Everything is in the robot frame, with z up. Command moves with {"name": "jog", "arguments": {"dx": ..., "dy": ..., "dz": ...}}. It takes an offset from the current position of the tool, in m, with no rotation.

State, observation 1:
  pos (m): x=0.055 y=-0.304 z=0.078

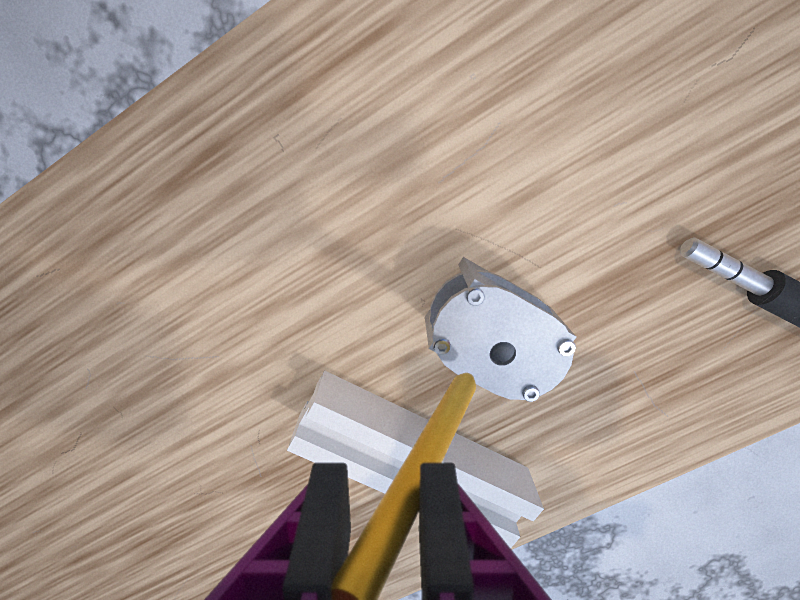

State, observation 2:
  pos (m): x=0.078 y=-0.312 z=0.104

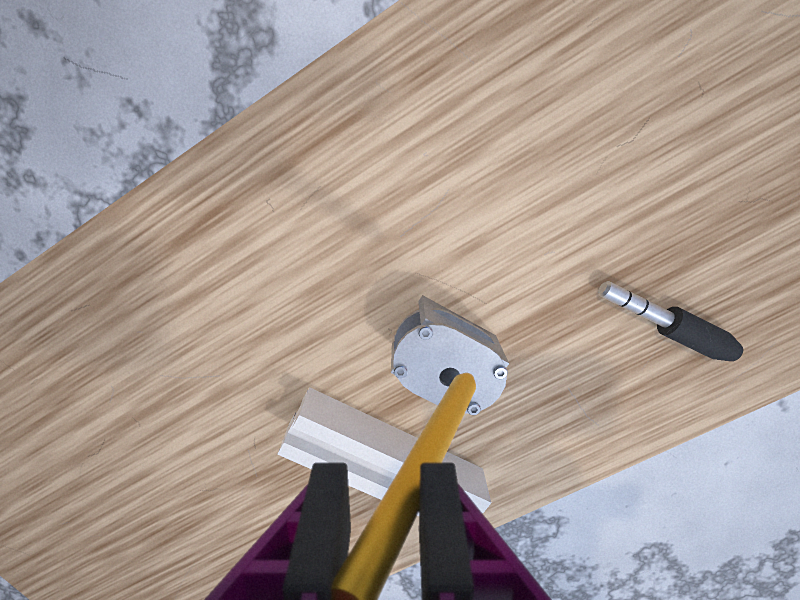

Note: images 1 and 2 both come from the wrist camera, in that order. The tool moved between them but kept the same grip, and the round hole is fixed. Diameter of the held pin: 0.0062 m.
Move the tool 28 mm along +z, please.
{"name": "jog", "arguments": {"dx": 0.000, "dy": 0.000, "dz": 0.028}}

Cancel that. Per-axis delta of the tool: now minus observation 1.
x=0.023 y=-0.008 z=0.026
